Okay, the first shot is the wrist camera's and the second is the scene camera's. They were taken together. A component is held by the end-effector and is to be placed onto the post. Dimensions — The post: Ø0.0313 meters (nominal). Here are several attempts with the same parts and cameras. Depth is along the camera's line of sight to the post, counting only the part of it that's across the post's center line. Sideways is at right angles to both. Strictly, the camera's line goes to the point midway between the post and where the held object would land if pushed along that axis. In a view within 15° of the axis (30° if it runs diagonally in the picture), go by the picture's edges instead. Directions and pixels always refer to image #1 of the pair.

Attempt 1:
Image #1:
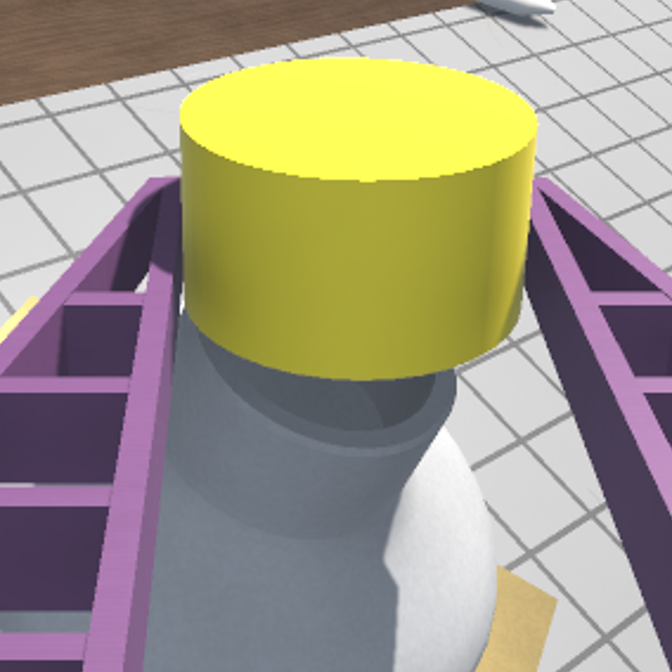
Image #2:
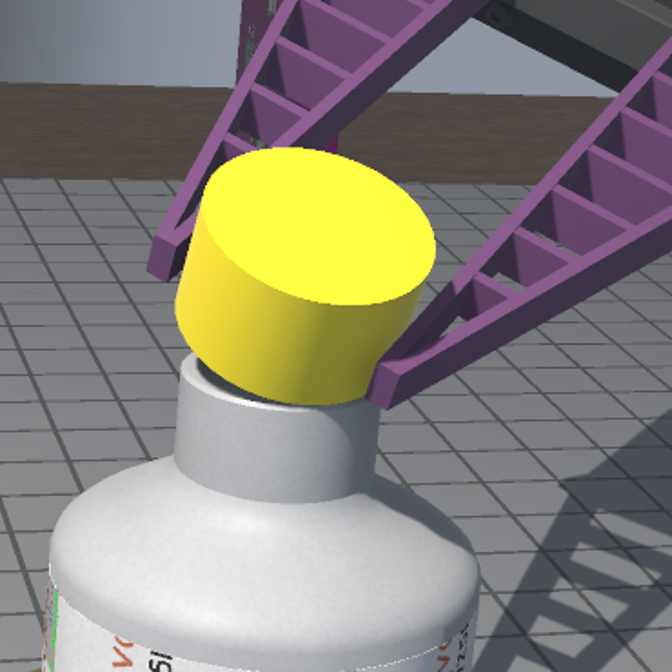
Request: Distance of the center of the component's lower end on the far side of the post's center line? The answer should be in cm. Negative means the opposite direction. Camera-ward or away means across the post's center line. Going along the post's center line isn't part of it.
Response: -0.05
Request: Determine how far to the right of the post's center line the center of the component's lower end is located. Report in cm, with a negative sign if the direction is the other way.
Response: 0.03

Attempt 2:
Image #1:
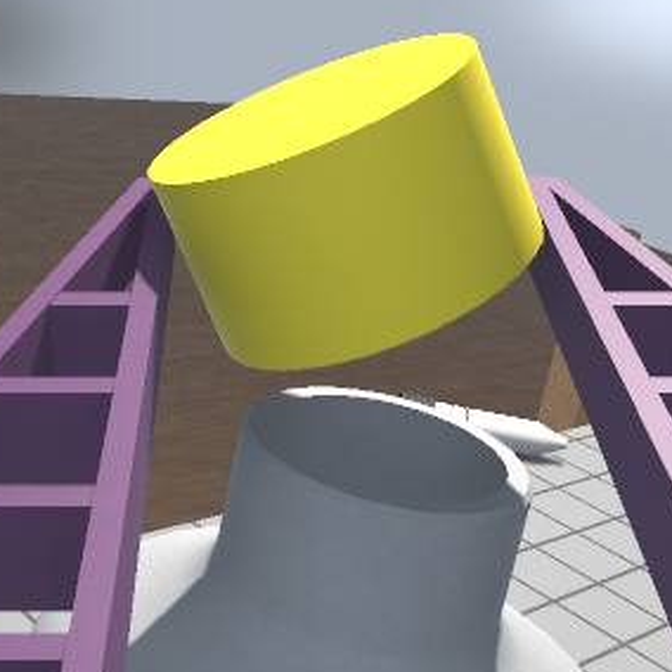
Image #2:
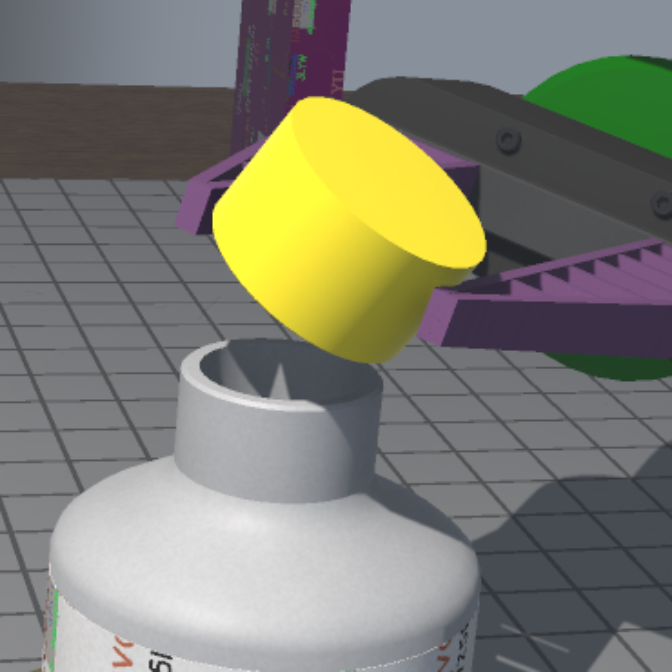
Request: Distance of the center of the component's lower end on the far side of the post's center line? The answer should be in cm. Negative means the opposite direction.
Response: 0.17
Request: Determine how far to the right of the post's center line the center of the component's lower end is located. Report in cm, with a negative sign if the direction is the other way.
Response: -0.45

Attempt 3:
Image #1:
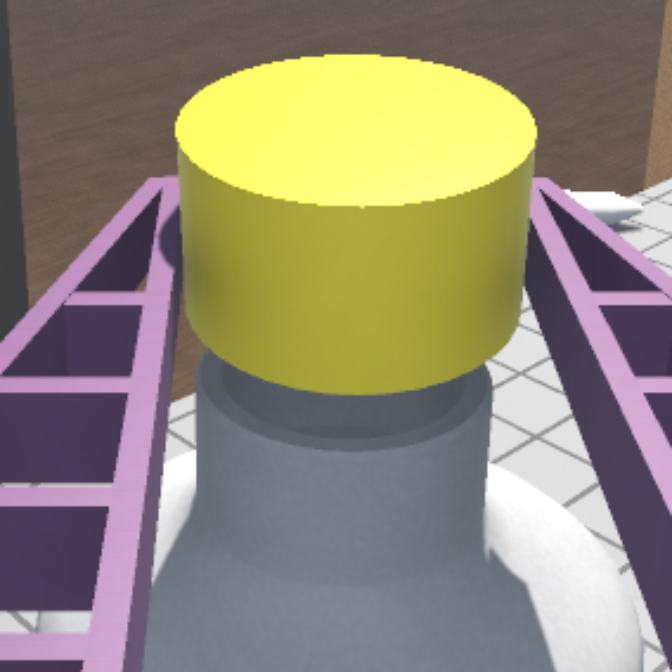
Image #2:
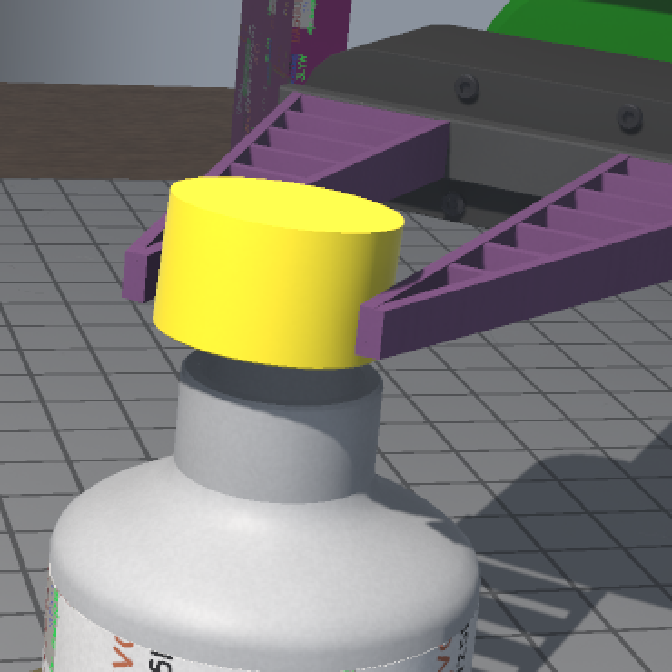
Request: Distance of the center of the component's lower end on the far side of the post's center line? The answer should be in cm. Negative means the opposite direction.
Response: 0.41
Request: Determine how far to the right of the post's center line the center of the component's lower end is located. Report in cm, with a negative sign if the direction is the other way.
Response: 0.07

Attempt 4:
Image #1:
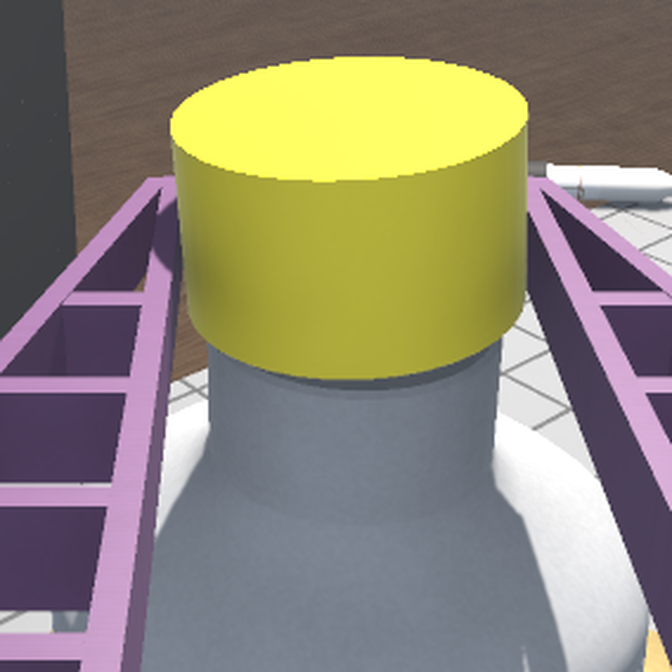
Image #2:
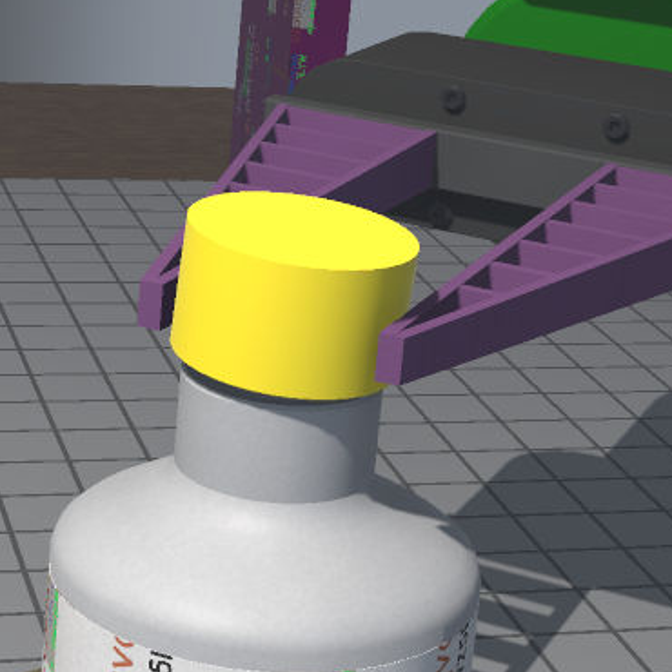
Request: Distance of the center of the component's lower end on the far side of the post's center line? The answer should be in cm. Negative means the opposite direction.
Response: 0.00
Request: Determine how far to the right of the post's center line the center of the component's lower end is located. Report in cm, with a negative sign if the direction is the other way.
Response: 0.00

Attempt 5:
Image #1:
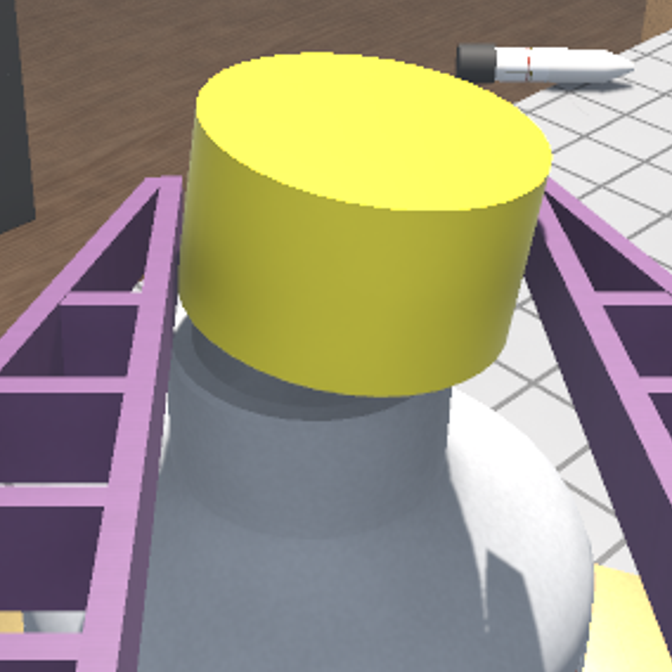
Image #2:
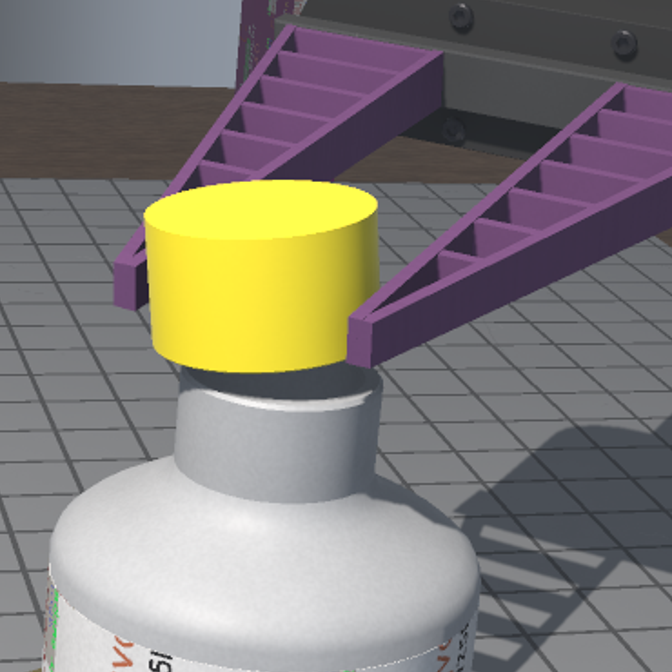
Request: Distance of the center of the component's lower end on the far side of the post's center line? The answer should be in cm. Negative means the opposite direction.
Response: -0.02
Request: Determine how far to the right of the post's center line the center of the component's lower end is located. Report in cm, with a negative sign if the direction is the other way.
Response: 0.33

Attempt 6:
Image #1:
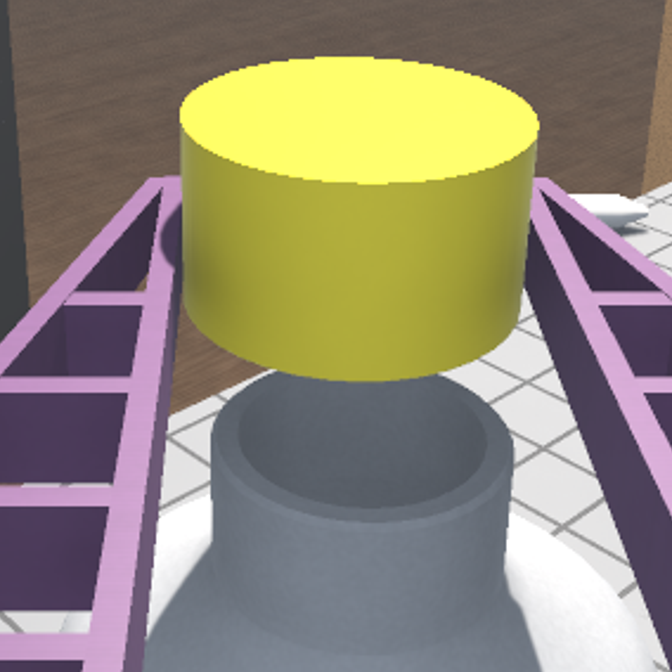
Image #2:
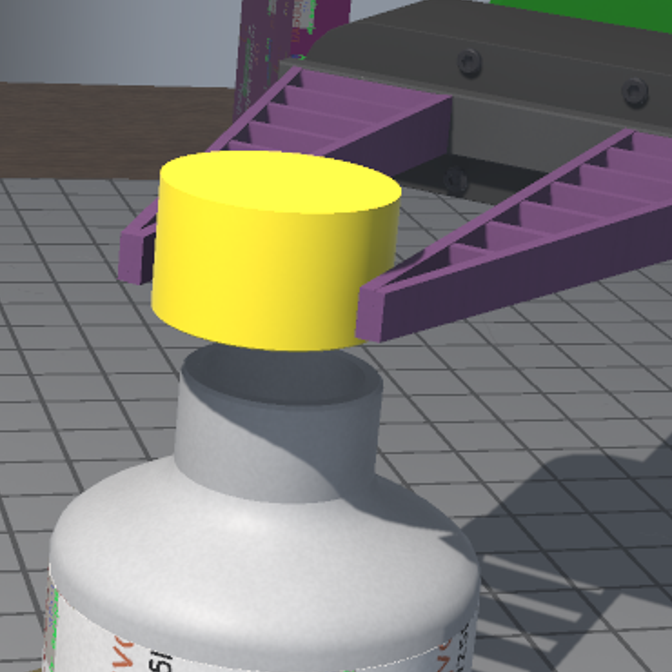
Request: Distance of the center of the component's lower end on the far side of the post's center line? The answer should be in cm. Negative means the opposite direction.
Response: 0.82
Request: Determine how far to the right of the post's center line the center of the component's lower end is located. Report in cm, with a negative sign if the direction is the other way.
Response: -0.17
